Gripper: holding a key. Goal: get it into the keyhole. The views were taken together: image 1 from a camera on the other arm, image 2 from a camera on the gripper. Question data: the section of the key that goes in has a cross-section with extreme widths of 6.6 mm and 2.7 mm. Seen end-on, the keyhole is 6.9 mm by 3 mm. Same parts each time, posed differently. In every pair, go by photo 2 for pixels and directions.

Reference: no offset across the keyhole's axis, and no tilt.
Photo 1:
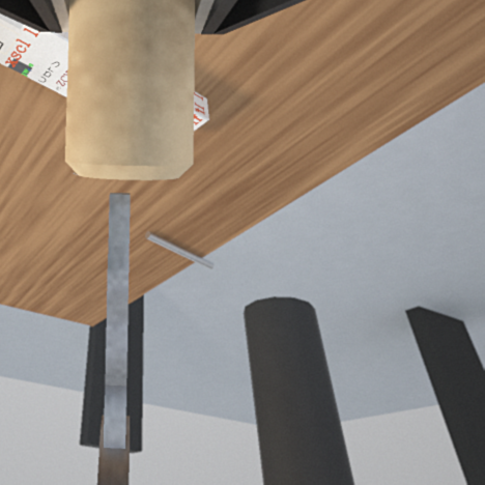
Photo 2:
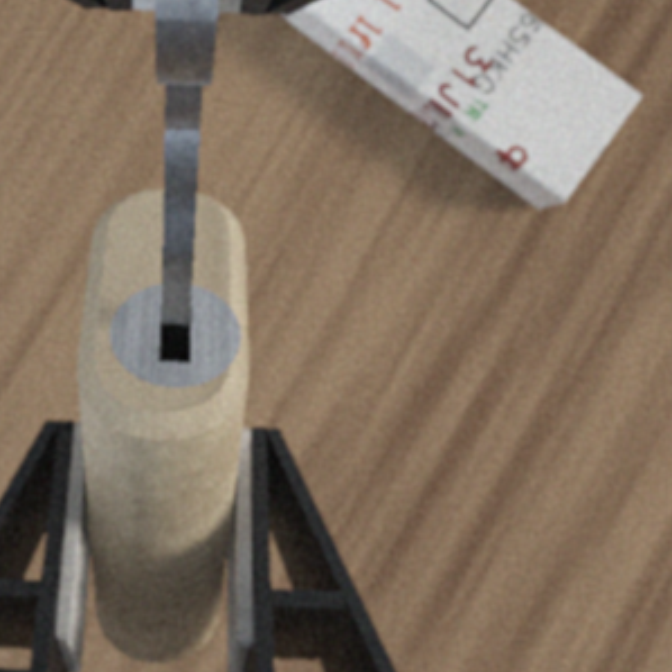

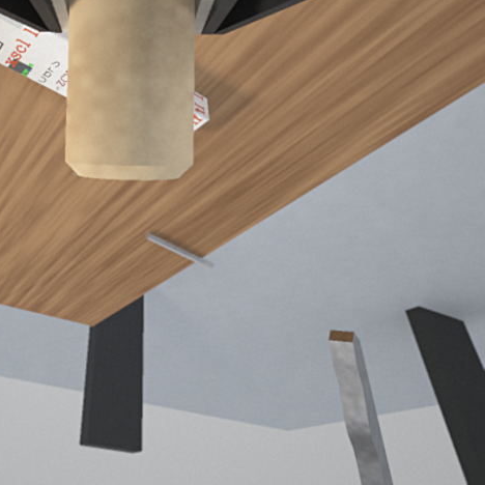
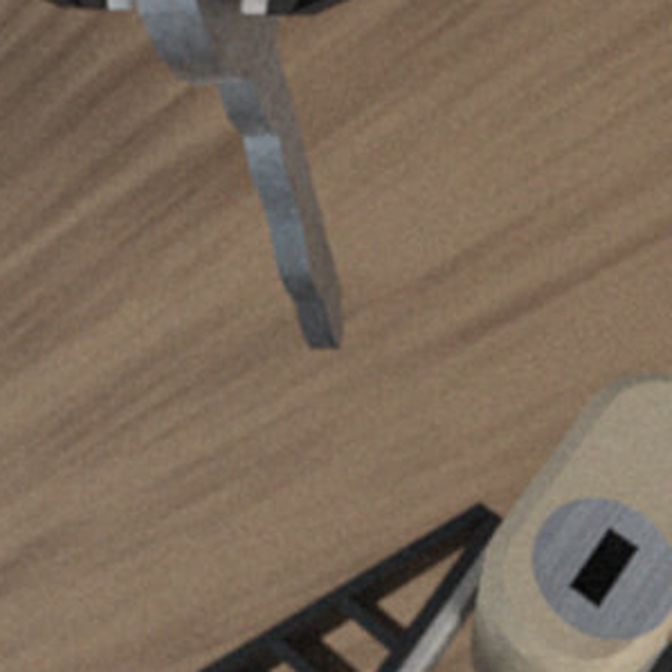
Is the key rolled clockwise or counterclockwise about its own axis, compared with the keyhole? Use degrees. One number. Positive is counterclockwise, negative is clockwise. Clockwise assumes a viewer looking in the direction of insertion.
30
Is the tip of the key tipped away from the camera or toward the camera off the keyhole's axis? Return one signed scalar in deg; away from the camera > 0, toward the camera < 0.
-19
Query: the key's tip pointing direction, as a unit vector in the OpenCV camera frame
[0.28, 0.76, 0.58]

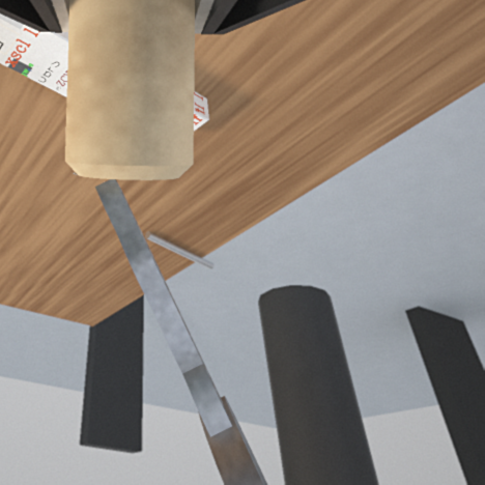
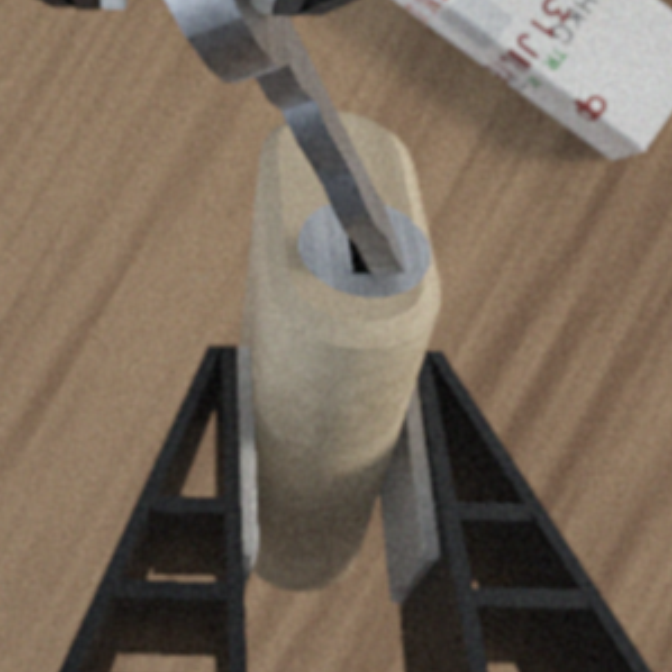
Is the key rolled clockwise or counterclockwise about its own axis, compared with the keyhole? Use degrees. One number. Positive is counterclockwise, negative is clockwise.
-1
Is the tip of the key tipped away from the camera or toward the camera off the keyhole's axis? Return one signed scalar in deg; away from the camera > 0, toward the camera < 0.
12
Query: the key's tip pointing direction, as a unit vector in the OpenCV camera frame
[0.44, 0.61, 0.66]

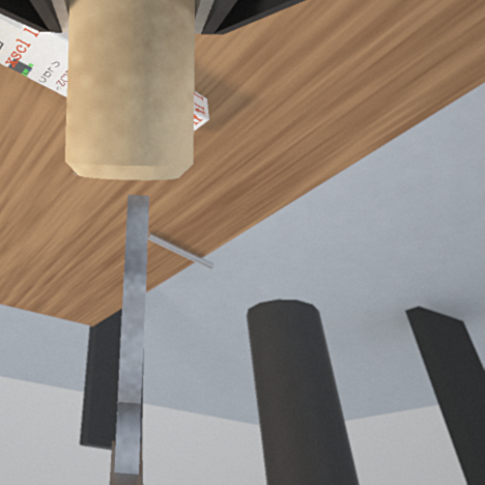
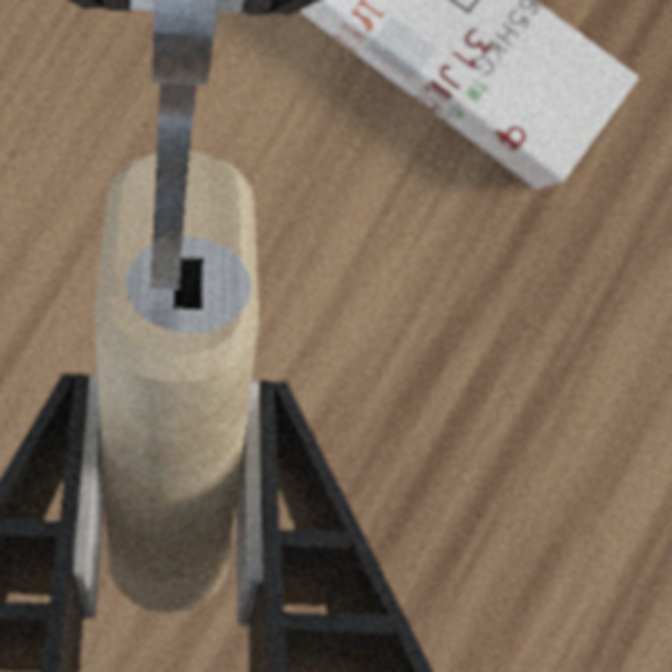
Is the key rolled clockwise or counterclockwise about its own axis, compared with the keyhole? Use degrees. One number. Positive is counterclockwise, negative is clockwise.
0
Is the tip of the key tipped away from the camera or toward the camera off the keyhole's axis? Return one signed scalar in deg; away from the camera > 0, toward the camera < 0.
6
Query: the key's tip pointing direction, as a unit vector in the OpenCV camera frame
[-0.04, 0.64, 0.76]
